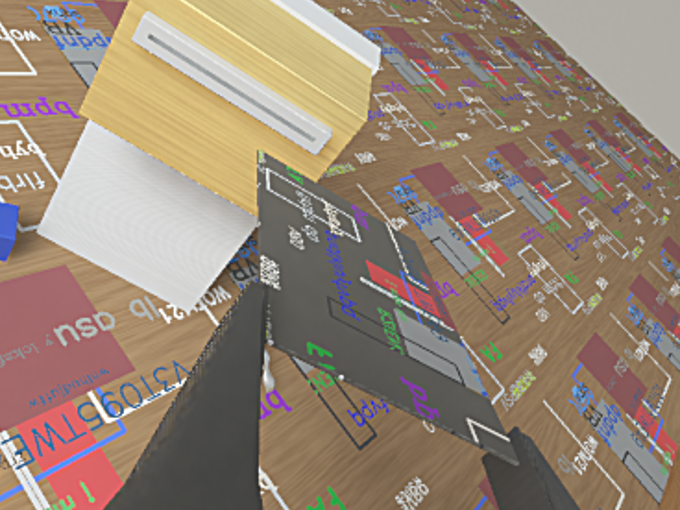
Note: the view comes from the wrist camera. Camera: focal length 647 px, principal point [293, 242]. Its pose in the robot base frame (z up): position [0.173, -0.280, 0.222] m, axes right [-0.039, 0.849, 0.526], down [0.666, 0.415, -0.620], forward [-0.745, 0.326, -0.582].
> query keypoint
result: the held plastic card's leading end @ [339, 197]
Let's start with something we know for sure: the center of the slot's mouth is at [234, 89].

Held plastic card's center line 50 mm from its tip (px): [365, 291]
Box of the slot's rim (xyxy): [149, 34, 313, 141]
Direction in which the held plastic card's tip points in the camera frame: [-0.05, -0.46, 0.88]
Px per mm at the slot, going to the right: 3.5
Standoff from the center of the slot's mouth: 1.5 cm
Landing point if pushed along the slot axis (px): [343, 169]
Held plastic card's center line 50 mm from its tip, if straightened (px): [320, 323]
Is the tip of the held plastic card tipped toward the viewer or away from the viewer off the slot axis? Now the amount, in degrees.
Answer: Away, 13 degrees
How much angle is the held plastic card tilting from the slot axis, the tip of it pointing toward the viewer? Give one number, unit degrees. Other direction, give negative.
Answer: -13
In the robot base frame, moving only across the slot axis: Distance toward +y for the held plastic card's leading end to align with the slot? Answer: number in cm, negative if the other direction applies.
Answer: -4.0
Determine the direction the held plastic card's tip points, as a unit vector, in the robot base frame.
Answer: [-0.97, 0.05, -0.25]
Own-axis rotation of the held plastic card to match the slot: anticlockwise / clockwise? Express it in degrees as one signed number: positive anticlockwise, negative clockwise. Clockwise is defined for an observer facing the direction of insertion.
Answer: 0
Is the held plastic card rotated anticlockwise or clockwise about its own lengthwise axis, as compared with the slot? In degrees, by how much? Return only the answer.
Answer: 0 degrees
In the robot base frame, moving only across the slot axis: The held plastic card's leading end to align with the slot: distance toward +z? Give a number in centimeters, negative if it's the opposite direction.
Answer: 0.3
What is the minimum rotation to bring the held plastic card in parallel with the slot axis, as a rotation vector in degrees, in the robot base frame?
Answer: [2, 15, -3]
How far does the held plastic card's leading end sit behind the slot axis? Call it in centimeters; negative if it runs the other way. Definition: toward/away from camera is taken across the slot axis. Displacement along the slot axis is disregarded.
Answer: 1.5
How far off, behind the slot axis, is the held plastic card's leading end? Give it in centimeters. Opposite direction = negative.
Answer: 1.5
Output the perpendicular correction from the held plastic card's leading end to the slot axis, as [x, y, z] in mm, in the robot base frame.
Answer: [-4.6, -39.6, 3.0]
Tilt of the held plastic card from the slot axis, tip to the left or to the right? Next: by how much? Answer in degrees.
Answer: Left, 8 degrees
